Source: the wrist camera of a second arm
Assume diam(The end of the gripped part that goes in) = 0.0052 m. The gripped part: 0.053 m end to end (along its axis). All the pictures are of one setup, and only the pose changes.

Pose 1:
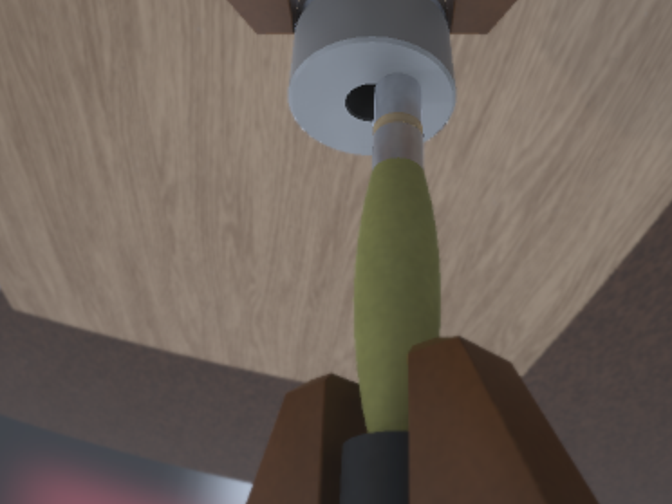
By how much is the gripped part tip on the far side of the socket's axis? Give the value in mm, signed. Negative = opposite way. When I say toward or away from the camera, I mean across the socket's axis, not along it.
-2
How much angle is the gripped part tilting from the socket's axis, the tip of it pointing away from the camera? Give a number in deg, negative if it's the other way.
+2

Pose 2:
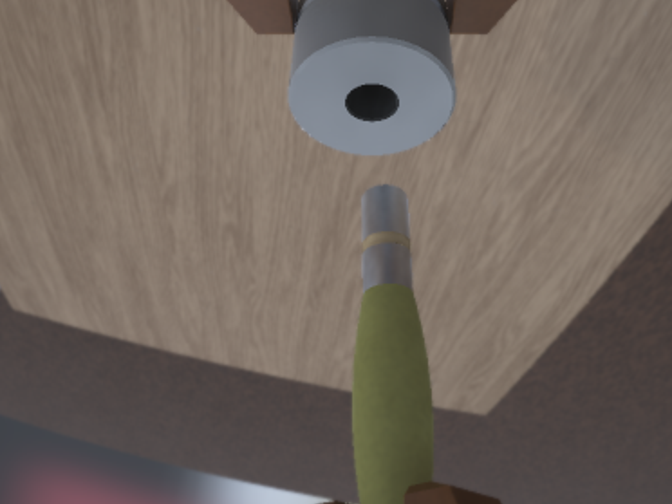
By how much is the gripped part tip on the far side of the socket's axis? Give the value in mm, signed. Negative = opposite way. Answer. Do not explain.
+6
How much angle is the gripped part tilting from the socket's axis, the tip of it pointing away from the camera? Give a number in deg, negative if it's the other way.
-1

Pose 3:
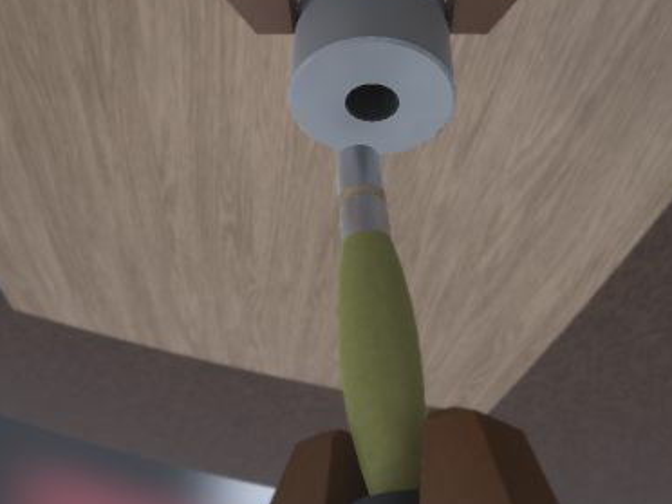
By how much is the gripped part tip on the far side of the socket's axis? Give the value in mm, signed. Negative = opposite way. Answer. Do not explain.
+6
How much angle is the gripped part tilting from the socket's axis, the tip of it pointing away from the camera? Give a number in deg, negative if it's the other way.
+5

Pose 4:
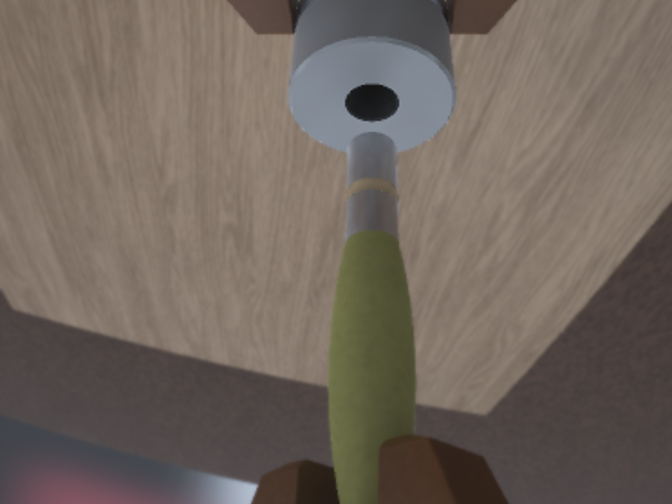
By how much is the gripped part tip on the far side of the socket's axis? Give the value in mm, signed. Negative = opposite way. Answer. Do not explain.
0
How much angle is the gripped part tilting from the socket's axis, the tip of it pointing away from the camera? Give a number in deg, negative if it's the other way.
0

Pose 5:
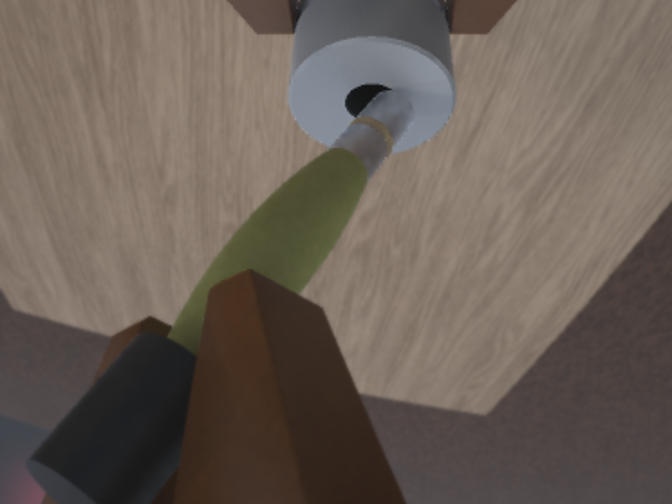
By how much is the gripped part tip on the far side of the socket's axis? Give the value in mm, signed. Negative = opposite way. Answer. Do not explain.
0
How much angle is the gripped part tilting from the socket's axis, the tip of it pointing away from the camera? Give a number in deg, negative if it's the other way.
+15
